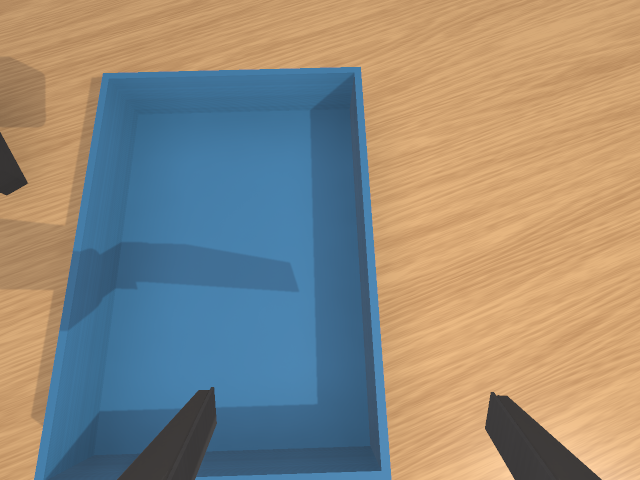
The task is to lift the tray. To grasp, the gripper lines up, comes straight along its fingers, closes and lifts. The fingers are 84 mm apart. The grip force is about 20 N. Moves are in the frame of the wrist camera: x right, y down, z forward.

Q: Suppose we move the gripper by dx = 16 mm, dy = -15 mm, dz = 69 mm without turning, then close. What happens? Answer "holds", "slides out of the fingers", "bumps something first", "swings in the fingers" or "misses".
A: holds
